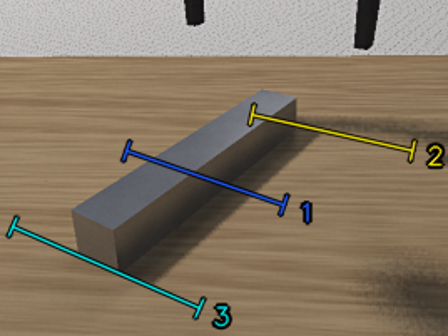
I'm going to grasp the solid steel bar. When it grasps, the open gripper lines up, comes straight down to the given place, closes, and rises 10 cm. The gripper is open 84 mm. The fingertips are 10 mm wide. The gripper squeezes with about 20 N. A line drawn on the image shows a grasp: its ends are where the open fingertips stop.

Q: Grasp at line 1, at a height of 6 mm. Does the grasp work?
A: Yes
